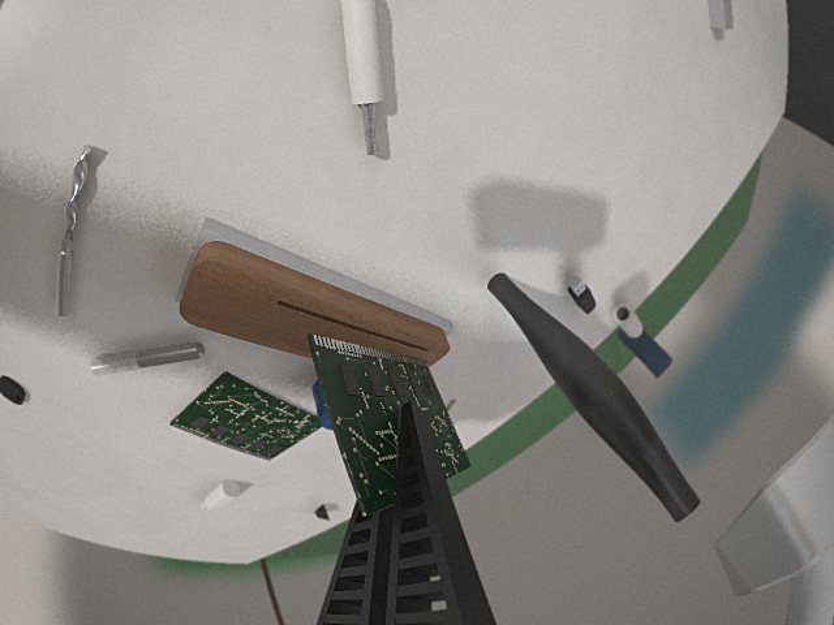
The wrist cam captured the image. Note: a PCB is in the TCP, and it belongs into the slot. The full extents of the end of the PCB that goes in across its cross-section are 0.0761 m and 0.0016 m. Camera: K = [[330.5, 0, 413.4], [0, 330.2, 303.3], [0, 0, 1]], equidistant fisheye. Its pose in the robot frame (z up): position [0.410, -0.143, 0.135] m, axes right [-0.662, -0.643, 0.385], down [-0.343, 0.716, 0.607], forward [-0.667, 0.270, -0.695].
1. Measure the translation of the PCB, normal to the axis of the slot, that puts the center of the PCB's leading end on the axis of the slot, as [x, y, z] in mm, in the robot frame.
[5.9, 0.1, 0.1]

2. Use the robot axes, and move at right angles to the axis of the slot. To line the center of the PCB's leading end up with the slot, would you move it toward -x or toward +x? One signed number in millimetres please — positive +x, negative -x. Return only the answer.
5.9

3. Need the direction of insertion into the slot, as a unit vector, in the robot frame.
[0.01, -0.18, -0.98]
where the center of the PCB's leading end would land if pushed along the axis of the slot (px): (374, 335)
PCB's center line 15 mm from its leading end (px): (391, 383)

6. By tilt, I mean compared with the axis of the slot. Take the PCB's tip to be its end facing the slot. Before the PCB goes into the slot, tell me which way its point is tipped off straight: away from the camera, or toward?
Toward
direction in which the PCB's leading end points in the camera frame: [-0.36, -0.81, 0.46]
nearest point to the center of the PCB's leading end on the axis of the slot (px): (367, 346)

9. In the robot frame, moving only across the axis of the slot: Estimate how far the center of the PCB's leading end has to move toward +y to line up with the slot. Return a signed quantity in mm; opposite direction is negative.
0.1

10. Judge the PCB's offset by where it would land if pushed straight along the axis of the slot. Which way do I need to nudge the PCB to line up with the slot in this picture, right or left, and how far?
Left, 4.0 mm

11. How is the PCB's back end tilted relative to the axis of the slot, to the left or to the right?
right

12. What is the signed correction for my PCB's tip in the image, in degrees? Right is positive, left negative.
5°
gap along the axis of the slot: 7.9 mm

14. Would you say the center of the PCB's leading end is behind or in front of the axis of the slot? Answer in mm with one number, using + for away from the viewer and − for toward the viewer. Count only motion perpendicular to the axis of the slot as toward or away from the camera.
4.4

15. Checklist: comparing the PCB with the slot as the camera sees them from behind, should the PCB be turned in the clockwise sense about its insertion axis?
No

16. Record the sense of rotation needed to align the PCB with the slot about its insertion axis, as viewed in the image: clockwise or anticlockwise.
anticlockwise
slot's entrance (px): (363, 331)
